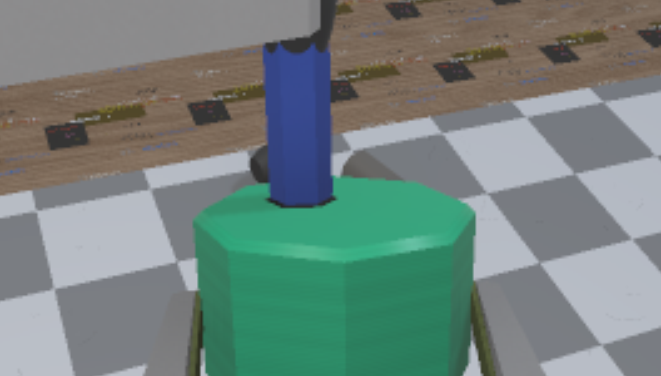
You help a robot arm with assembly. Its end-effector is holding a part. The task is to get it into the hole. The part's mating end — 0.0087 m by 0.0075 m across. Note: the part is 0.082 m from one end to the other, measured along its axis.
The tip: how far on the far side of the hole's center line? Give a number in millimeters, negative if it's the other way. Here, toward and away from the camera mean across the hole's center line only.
0

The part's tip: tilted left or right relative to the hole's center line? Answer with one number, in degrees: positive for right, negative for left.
0
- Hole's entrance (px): (301, 198)
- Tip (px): (301, 197)
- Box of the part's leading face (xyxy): [273, 191, 329, 205]
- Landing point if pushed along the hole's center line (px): (301, 198)
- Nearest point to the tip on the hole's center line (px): (301, 197)
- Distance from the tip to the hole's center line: 0 mm
